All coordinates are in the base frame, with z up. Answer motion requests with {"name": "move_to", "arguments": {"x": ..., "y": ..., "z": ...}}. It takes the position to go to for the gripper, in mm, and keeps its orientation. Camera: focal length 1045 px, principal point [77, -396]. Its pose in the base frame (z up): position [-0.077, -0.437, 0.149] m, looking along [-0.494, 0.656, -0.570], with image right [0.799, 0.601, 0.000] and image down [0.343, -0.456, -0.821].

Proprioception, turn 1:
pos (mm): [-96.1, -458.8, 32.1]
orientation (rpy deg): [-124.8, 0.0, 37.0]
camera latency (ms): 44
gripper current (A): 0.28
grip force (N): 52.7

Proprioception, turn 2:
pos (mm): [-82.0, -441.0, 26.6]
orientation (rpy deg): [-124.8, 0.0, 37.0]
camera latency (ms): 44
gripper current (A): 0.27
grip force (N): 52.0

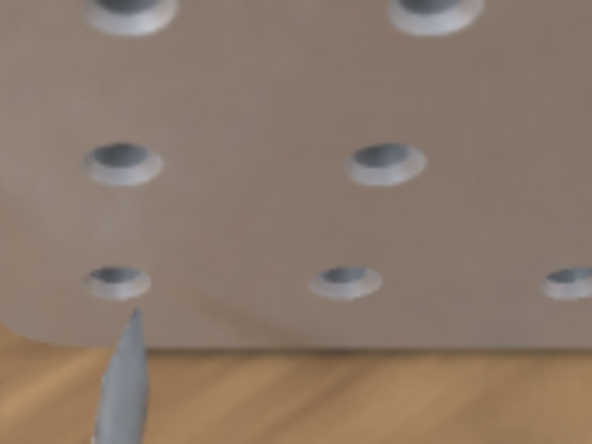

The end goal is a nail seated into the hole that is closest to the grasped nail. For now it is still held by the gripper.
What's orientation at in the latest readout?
[-124.8, 0.0, 37.0]

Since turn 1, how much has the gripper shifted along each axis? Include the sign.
[14.1, 17.8, -5.5]

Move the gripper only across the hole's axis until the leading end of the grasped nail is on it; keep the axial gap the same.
{"name": "move_to", "arguments": {"x": -83.8, "y": -442.3, "z": 24.8}}
